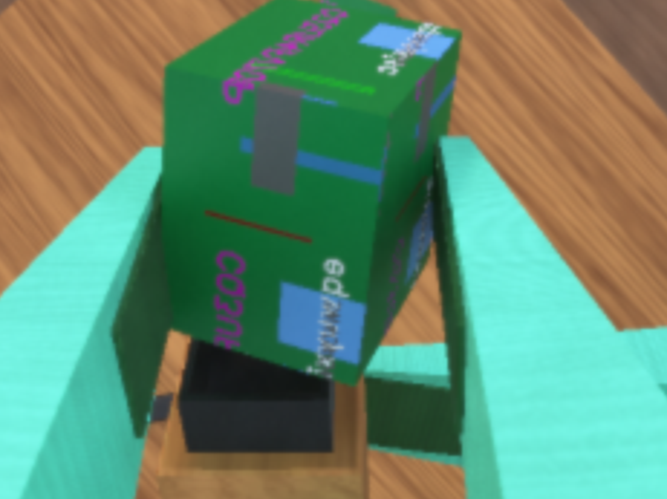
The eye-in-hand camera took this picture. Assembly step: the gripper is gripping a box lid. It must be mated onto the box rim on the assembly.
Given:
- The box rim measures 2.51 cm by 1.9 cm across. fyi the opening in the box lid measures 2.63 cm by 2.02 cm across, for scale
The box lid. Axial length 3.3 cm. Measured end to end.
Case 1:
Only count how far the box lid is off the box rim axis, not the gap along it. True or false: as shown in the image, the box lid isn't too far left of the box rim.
True

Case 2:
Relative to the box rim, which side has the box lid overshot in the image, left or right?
Right

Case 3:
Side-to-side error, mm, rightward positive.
6.3 mm

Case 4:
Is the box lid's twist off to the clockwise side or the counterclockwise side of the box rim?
clockwise

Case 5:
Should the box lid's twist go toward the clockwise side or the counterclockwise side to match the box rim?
counterclockwise

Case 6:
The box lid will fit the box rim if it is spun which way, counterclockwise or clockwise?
counterclockwise

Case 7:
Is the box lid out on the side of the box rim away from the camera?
No

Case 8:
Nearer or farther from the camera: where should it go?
farther

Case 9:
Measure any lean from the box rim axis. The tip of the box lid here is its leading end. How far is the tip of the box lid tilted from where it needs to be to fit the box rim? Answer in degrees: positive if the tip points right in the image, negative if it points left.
-8°

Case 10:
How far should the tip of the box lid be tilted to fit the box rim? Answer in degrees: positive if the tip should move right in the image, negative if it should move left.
+8°

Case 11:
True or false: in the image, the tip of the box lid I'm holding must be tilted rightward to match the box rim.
True

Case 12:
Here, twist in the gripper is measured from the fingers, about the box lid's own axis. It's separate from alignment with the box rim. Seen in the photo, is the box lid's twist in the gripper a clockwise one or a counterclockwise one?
It's a clockwise twist.
